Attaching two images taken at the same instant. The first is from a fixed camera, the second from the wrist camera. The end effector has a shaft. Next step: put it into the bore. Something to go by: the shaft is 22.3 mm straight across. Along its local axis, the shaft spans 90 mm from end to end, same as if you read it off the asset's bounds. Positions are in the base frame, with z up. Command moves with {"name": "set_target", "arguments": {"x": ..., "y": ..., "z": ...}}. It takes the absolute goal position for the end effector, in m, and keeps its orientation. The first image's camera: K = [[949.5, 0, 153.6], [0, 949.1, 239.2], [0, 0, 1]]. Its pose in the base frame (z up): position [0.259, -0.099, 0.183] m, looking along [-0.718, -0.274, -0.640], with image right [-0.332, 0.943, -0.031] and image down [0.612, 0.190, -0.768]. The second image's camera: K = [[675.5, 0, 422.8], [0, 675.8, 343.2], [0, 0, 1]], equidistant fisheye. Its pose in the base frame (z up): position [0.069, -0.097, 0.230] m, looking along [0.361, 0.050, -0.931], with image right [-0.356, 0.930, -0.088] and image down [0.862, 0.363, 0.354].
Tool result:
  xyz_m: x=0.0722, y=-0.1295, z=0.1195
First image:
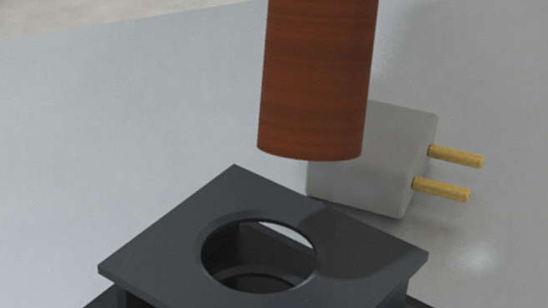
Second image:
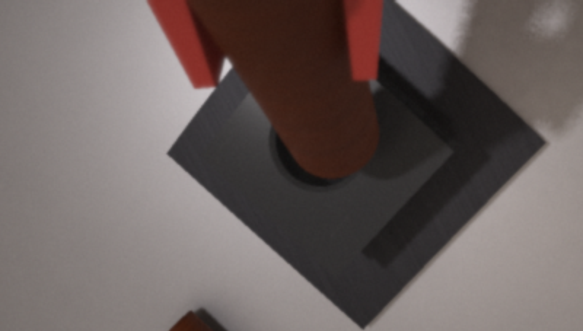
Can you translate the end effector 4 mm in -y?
{"name": "set_target", "arguments": {"x": 0.0722, "y": -0.1335, "z": 0.1195}}
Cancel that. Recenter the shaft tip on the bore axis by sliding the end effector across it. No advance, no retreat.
{"name": "set_target", "arguments": {"x": 0.0786, "y": -0.1378, "z": 0.1195}}
